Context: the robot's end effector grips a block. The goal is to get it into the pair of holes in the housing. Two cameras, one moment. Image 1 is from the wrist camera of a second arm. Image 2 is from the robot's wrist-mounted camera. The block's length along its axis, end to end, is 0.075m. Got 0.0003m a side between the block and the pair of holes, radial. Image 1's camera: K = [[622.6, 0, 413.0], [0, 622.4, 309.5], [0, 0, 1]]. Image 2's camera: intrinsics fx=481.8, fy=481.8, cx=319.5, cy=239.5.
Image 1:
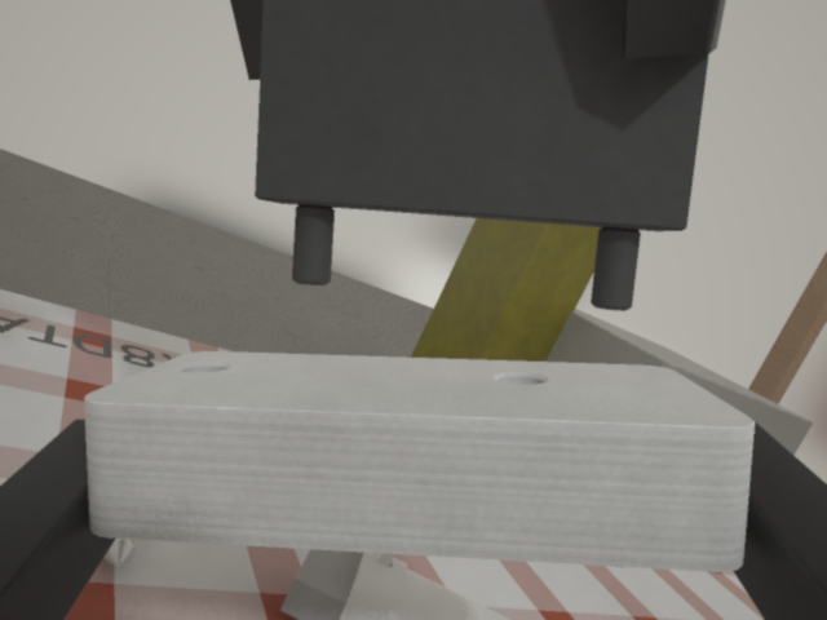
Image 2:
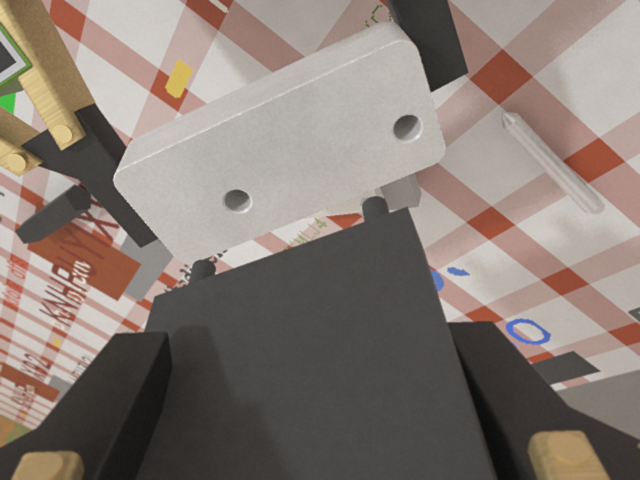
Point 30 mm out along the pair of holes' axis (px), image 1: (361, 155)
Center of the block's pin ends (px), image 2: (285, 237)
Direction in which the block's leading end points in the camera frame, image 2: [-0.04, -0.64, 0.77]
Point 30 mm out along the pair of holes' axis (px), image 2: (334, 243)
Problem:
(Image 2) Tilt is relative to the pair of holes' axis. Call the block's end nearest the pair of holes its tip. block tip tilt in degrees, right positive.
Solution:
3.2
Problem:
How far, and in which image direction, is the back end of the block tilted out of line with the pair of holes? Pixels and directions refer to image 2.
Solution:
3.2° to the left
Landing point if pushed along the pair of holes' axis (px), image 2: (284, 212)
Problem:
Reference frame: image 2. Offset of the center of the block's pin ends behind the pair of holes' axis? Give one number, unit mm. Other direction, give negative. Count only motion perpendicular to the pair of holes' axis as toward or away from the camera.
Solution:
12.1
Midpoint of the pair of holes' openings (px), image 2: (319, 166)
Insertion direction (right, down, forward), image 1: [-0.02, 0.99, 0.11]
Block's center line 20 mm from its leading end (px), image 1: (469, 161)
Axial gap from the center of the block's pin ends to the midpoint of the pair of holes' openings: 10.4 mm
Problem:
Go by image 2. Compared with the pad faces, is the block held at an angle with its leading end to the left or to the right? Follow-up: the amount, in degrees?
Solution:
0.0 deg
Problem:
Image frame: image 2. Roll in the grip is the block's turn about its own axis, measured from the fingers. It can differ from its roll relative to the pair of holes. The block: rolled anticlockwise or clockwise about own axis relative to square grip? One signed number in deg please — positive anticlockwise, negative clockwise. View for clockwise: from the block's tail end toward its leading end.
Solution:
23.0
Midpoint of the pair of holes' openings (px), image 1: (359, 372)
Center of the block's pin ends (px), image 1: (458, 296)
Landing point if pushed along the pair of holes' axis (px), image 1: (456, 364)
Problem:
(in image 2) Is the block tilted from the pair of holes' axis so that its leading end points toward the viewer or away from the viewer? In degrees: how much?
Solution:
1.0 deg toward
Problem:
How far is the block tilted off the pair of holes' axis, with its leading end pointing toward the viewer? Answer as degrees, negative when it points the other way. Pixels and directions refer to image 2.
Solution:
1.0
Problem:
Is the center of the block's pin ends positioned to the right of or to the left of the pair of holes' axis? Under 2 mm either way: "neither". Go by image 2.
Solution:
Left
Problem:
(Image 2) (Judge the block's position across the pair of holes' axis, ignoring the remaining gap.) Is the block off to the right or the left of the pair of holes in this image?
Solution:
The left
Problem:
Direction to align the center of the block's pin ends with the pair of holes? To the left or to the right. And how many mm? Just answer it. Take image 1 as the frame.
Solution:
14.2 mm left
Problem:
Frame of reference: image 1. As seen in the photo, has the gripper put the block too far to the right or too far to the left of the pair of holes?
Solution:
It has put it too far to the right.
